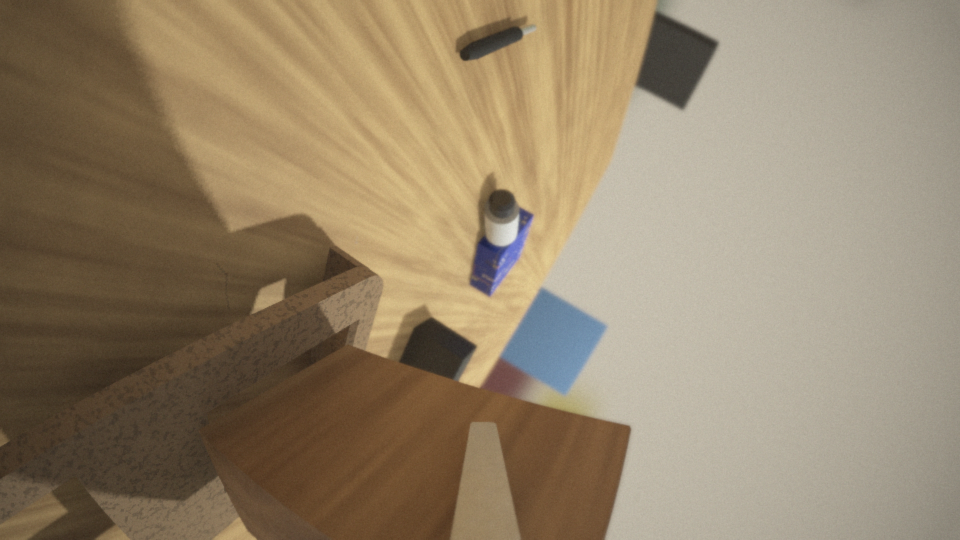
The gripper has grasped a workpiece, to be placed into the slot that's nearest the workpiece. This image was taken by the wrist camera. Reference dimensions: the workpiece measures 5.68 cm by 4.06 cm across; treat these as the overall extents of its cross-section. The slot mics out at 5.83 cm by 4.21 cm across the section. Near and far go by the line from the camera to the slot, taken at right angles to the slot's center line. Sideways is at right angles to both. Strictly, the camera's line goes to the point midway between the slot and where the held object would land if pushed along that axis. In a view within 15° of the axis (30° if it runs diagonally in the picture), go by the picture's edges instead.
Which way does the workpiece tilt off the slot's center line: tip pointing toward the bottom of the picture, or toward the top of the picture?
Down
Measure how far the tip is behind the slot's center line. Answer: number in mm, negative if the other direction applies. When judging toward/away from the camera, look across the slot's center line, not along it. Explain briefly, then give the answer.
Tip at [294, 436], slot at [288, 408]
Gap along the axis ≈ 9.0 mm
Pushed straight in, it lands at [274, 418]
Its miss has a component of 3.6 px toward the viewer
Scale that way ≈ 1.3 px/mm
Offset = 3.6 / 1.3 = 2.8 mm
=> -2.8
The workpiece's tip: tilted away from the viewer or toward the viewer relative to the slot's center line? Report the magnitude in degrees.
Away, 21°
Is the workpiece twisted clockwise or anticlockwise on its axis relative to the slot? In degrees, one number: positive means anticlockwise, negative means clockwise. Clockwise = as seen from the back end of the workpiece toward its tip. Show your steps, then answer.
Across its tip, its midline runs from [224, 485] to [352, 395]
Matched to the slot, that would run from [225, 486] to [352, 393]
So it's rolled about 2° clockwise
=> -2
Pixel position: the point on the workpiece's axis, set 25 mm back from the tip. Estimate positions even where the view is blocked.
[354, 472]
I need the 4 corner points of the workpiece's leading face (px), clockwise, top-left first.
[199, 429], [345, 346], [359, 437], [247, 527]
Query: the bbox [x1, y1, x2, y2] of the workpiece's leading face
[199, 346, 359, 527]
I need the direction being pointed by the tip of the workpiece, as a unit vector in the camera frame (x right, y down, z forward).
[-0.90, -0.15, 0.41]
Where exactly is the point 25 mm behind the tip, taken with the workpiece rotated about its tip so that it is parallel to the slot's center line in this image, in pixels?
[357, 489]
